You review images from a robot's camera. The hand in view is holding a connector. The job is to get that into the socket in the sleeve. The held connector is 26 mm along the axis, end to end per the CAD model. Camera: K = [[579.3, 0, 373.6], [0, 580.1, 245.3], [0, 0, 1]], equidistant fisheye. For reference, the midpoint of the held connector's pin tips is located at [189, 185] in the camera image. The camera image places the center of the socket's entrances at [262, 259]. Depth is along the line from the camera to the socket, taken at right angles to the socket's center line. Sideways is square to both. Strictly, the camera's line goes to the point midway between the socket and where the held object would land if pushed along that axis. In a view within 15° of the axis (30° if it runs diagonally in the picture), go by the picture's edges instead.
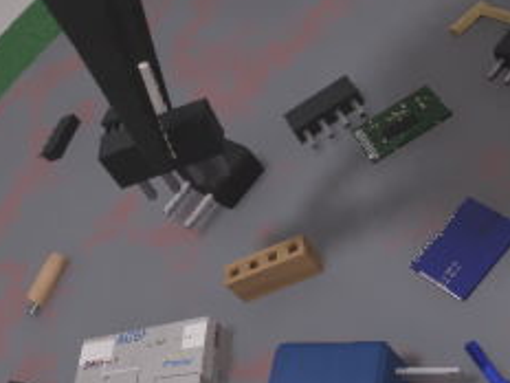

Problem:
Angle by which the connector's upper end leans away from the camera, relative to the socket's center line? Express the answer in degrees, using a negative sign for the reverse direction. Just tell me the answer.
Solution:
-9

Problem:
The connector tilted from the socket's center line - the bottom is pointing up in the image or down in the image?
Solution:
Down

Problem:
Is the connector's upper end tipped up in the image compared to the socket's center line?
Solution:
Yes

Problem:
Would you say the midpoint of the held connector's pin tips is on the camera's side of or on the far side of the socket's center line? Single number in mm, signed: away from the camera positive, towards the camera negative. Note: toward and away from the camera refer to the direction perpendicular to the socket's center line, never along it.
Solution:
0.0
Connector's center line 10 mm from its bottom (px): [175, 164]
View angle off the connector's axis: 47°
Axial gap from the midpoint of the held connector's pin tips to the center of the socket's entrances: 44.3 mm
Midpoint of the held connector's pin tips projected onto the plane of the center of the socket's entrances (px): [263, 259]
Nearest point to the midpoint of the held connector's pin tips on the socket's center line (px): [188, 185]
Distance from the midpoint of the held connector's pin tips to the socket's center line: 0.1 mm
